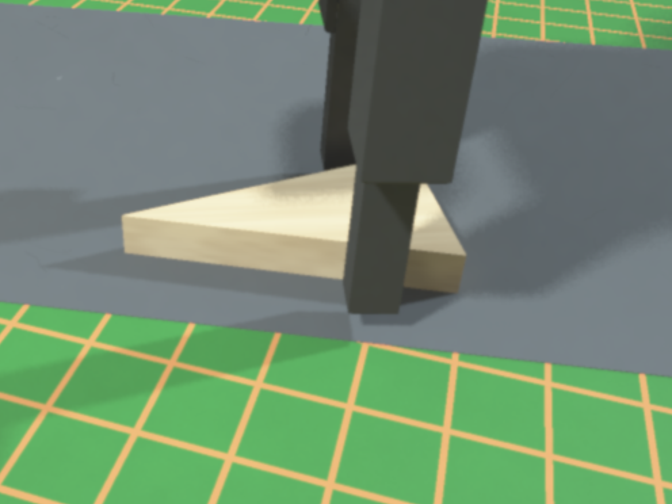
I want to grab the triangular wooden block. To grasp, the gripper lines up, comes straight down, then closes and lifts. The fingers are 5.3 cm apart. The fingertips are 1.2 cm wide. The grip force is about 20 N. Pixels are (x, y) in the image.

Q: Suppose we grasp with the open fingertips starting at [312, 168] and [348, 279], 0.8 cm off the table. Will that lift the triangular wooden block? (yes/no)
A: yes
